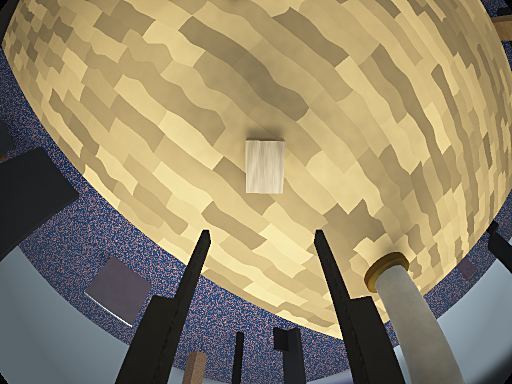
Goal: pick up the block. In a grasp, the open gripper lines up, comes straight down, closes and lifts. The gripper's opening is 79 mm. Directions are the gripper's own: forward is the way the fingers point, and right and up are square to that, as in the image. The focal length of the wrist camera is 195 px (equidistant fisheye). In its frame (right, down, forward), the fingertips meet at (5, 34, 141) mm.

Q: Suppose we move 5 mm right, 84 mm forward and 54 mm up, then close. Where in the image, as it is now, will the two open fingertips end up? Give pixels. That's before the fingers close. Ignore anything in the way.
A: (228, 144) and (304, 144)

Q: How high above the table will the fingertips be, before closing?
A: 8 mm

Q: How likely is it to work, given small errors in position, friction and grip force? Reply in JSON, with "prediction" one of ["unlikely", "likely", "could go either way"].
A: {"prediction": "likely"}

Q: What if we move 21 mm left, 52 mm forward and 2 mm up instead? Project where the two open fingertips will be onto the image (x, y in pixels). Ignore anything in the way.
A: (202, 202) and (282, 203)

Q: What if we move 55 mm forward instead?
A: (222, 203) and (302, 203)

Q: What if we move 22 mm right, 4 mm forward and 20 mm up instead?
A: (237, 210) and (344, 209)

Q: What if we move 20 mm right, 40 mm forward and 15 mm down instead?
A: (242, 225) and (323, 224)

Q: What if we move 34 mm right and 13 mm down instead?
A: (255, 250) and (351, 246)

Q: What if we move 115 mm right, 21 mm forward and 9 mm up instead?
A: (350, 211) and (414, 208)

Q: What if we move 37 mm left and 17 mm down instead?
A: (172, 249) and (265, 254)

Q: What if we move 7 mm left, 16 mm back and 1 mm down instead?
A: (195, 250) and (309, 251)
